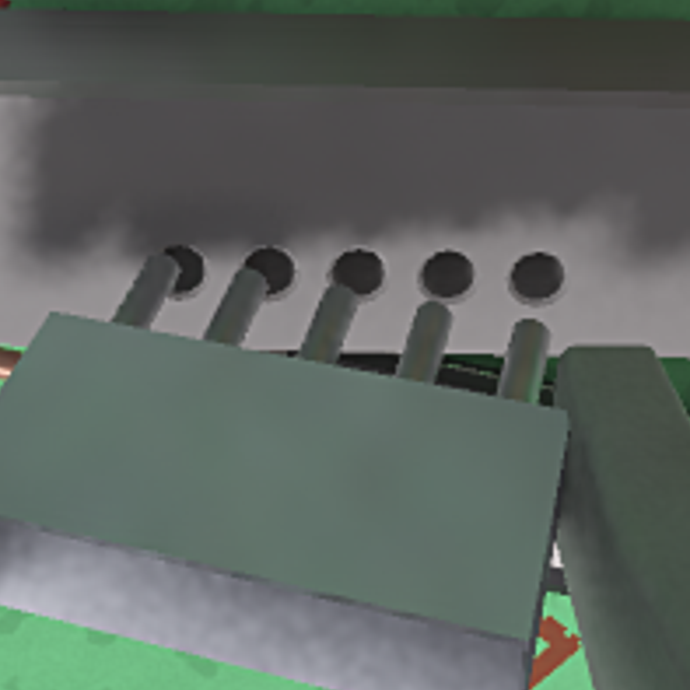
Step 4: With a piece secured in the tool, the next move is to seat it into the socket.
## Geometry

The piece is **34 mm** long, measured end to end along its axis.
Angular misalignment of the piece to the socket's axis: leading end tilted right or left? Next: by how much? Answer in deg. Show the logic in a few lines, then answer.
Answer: Leading end at (340, 299)
30 mm back along its center line: (232, 566)
If it were straight, that would be at (372, 523)
The difference has a component of 147.2 px left
At about 14.81 px/mm, that's 147.2 / 14.81 = 9.9 mm
Its back end leans asin(9.9 / 30) = 19° that way, so its leading end points right
Final answer: Right, 19 degrees
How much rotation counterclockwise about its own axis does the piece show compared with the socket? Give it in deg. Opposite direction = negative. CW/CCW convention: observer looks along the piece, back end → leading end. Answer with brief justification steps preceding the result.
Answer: Across its leading end, its midline runs from (147, 264) to (550, 337)
Matched to the socket, that would run from (146, 261) to (550, 340)
So it's rolled about 1° counterclockwise
Final answer: 1
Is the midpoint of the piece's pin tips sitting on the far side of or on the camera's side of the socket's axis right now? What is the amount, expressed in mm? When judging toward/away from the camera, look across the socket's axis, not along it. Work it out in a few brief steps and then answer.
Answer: Leading end at (340, 299), socket at (358, 275)
Gap along the axis ≈ 6.7 mm
Pushed straight in, it lands at (335, 262)
Its miss has a component of 16.4 px towards the camera
Scale that way ≈ 10.05 px/mm
Offset = 16.4 / 10.05 = 1.6 mm
Final answer: Camera's side, 1.6 mm
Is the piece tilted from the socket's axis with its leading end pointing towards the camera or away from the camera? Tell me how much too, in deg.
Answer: Towards, 7 degrees
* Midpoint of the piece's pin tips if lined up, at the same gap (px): (365, 313)
